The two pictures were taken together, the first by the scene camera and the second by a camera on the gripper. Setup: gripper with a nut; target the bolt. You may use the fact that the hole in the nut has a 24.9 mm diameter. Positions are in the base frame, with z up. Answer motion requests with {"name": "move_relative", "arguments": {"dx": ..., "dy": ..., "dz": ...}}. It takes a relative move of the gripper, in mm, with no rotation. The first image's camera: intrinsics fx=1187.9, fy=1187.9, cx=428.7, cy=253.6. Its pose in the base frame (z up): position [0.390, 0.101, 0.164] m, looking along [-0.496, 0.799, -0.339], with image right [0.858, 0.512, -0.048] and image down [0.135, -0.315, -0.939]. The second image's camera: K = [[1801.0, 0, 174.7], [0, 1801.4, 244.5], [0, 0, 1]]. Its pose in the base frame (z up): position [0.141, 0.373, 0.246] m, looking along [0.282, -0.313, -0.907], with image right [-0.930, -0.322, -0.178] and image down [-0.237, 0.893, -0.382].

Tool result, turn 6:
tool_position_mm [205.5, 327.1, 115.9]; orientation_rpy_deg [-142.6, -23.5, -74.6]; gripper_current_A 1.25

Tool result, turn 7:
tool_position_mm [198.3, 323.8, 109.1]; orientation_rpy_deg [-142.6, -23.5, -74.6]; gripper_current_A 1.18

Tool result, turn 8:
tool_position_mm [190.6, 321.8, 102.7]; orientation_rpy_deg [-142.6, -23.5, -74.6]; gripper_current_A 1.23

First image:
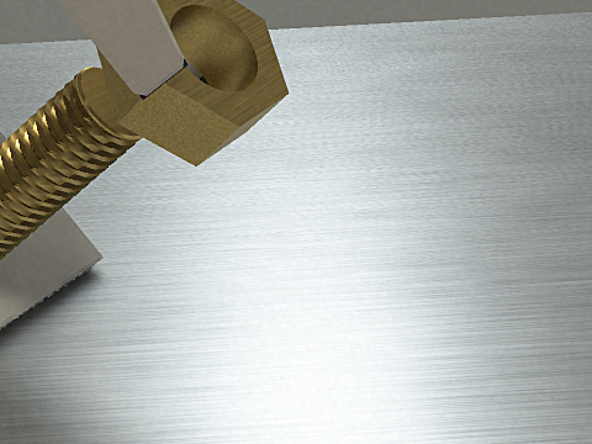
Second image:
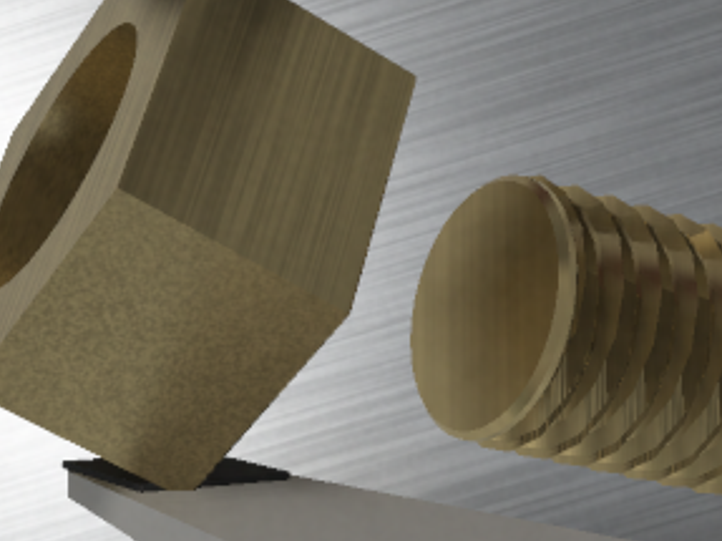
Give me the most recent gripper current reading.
1.23 A

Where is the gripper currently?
[190.6, 321.8, 102.7]

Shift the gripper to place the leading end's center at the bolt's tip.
{"name": "move_relative", "arguments": {"dx": -18.3, "dy": -2.7, "dz": -3.5}}
